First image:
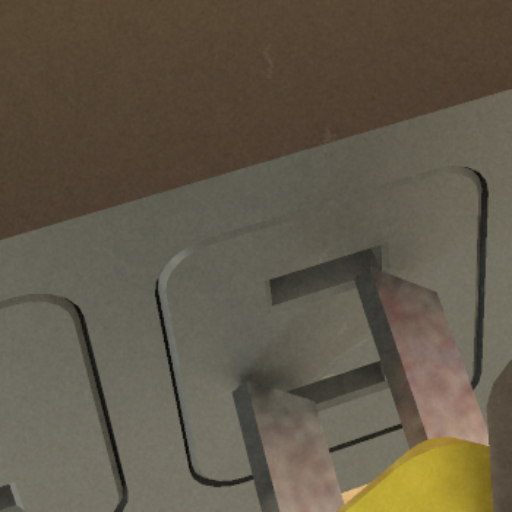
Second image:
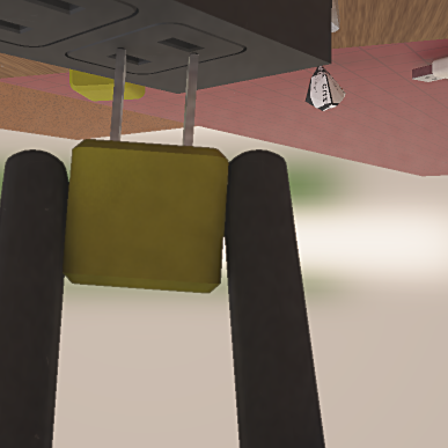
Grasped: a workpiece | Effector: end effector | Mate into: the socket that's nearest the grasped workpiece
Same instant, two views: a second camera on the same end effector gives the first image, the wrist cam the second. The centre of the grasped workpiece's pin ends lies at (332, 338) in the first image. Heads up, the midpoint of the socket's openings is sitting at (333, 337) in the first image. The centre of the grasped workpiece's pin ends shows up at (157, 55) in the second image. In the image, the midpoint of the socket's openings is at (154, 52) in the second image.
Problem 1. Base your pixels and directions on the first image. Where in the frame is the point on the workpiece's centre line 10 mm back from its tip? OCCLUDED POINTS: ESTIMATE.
(370, 462)
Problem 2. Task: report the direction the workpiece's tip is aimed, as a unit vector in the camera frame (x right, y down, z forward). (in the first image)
[-0.27, -0.69, 0.67]
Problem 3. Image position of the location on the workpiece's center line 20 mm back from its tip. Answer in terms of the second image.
(149, 167)
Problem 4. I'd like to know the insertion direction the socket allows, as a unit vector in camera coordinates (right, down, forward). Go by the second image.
[0.00, -1.00, -0.01]
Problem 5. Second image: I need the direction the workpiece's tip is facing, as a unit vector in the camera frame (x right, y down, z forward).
[0.07, -1.00, 0.07]
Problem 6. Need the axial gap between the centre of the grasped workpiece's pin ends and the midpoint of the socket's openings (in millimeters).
1
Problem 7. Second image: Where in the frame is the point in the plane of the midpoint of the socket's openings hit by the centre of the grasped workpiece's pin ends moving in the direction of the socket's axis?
(157, 51)
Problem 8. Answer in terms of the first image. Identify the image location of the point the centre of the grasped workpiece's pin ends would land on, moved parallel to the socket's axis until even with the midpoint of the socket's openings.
(328, 329)
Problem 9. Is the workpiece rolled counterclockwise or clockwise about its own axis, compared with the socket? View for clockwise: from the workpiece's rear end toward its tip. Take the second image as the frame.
clockwise
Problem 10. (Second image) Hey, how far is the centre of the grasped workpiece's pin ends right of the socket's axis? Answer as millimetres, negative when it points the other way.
1
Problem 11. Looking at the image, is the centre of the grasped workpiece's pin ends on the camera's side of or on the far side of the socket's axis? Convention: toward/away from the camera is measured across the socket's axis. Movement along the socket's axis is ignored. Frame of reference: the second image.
camera's side
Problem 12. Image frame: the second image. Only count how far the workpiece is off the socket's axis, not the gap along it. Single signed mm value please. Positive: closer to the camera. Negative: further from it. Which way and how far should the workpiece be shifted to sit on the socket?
-1
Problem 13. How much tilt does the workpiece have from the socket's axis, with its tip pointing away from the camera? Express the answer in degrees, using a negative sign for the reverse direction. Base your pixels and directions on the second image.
4
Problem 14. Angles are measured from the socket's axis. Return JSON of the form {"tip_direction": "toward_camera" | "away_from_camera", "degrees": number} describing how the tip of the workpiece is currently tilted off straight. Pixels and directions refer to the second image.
{"tip_direction": "away_from_camera", "degrees": 4}
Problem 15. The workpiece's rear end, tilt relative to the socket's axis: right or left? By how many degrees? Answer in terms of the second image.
4 degrees left
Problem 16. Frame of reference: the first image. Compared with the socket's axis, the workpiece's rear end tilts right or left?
left
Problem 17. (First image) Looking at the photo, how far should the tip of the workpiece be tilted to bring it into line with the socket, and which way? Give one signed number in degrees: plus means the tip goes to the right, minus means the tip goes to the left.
-6°
